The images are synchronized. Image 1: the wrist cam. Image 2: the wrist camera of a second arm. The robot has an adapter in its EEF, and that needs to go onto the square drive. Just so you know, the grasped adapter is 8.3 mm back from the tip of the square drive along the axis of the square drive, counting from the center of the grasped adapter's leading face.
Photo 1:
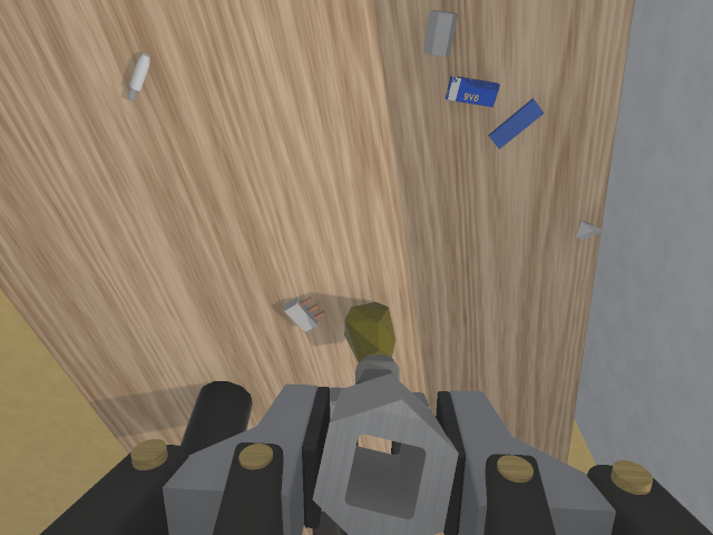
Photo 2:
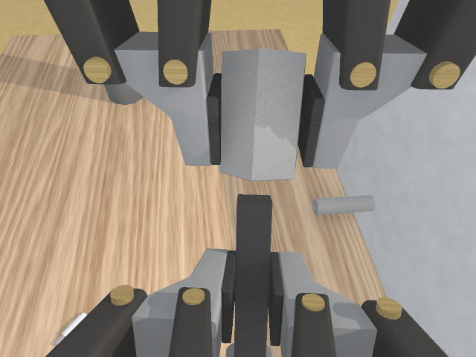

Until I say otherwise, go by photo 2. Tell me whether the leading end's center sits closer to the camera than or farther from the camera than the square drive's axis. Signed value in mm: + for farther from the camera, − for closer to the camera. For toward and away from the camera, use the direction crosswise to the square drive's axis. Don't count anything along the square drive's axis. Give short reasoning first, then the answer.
Leading end at [258, 171], square drive at [254, 198]
Gap along the axis ≈ 8.3 mm
Pushed straight on, it lands at [257, 201]
Its miss has a component of 3.0 px closer to the camera
Scale that way ≈ 0.97 px/mm
Offset = 3.0 / 0.97 = 3.1 mm
=> -3.1
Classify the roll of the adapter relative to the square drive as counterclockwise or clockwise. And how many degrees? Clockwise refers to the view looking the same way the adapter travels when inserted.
11 deg clockwise
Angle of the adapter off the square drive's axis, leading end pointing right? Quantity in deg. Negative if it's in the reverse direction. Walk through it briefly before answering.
Leading end at [258, 171]
20 mm back along its center line: [263, 92]
If it were straight, that would be at [261, 92]
The difference has a component of 2.4 px right
At about 4.05 px/mm, that's 2.4 / 4.05 = 0.6 mm
Its rear end leans asin(0.6 / 20) = 2° that way, so its leading end points left
=> -2
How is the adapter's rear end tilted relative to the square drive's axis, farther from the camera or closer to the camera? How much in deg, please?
4 deg closer
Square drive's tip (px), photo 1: [376, 404]
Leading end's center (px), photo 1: [380, 425]
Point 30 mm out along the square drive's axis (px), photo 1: [375, 429]
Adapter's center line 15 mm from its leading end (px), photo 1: [382, 447]
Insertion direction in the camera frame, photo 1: [0.05, 0.17, 0.98]
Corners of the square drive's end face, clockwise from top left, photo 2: [237, 194], [270, 194], [272, 203], [236, 203]
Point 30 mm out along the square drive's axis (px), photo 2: [257, 86]
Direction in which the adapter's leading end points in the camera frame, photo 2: [-0.04, 0.96, 0.26]
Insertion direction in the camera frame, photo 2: [-0.02, 0.98, 0.19]
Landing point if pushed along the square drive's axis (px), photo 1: [380, 418]
